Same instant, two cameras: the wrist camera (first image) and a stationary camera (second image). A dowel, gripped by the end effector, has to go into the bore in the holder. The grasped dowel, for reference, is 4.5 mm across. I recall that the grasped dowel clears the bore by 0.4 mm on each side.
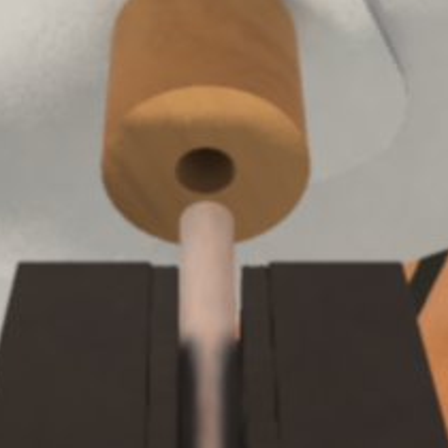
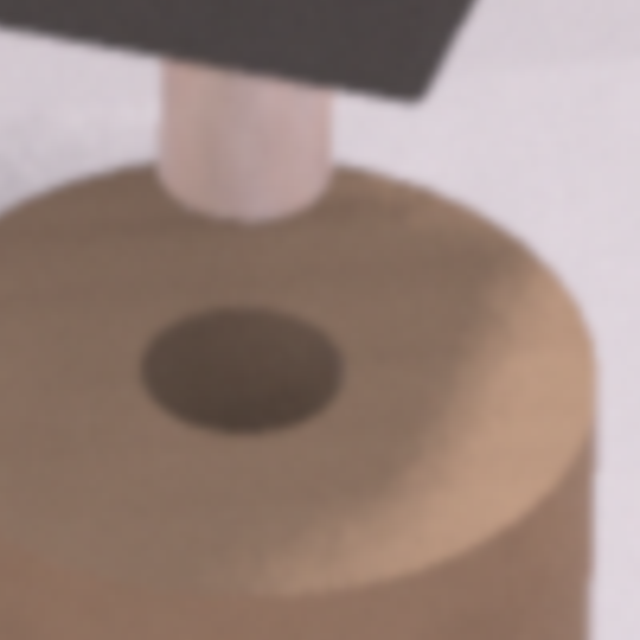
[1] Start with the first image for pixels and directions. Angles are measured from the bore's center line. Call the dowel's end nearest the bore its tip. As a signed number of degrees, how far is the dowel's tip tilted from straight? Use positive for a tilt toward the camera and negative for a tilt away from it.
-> -2°

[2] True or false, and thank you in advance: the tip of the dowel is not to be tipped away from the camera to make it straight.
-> True

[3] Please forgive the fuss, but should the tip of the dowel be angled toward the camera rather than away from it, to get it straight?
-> Yes
